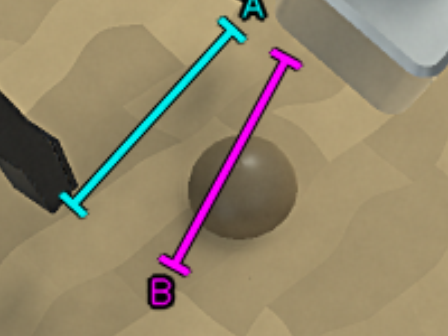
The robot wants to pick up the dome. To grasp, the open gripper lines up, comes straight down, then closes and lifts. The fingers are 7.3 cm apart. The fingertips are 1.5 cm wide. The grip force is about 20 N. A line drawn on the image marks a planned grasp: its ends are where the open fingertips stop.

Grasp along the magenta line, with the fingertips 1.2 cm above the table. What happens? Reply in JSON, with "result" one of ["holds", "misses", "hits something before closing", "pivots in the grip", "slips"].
{"result": "slips"}
